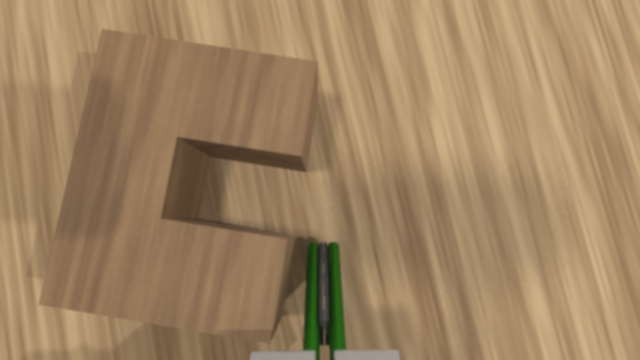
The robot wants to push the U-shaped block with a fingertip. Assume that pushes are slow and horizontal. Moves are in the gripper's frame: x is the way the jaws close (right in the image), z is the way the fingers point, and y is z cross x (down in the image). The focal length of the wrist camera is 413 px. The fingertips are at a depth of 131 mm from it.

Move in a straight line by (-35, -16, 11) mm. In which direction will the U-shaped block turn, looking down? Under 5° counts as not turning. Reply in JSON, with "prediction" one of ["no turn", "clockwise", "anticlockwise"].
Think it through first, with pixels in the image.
The push goes from (323, 253) to (214, 194).
In the image, it goes mostly left.
The center of mass is at (192, 184). Projected to the push's height, it's at (199, 186).
The push's line passes through the center of mass.
Pushing left, through the center of mass, slides it with almost no turn.
Answer: {"prediction": "no turn"}
